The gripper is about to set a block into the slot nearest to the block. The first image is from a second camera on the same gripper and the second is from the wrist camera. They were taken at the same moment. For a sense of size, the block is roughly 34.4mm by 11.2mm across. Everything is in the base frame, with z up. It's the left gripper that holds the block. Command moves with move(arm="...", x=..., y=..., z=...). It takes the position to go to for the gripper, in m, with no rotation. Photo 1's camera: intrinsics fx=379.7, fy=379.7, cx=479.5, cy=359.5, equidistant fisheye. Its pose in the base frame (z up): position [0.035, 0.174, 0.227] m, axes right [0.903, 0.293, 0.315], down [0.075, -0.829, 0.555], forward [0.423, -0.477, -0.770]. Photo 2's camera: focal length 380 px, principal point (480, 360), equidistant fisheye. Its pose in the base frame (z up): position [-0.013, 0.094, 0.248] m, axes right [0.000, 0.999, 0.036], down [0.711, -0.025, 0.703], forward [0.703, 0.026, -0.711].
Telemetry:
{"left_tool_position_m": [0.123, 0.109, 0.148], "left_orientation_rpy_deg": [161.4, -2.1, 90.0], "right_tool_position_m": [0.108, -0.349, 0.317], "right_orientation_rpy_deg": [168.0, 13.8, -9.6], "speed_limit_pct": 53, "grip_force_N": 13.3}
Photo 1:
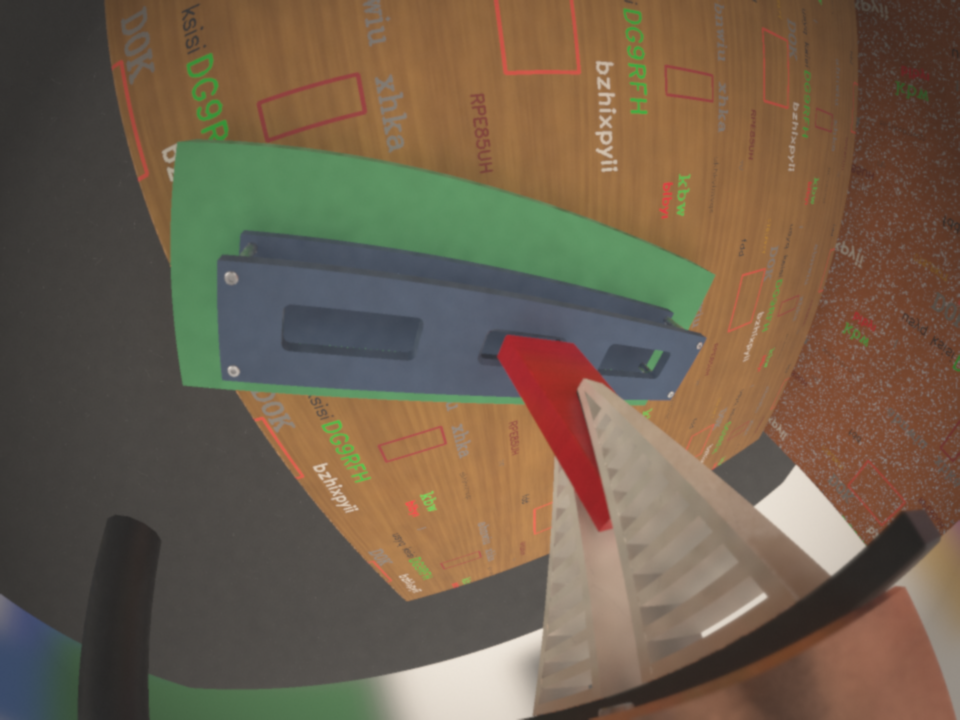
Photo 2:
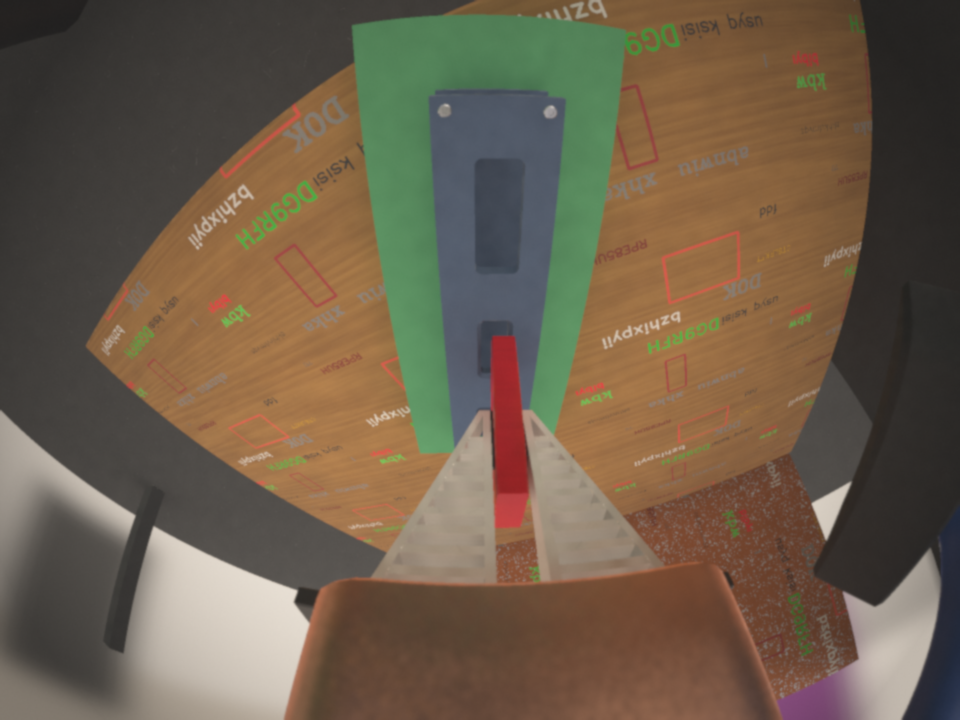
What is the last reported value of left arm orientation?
[161.4, -2.1, 90.0]
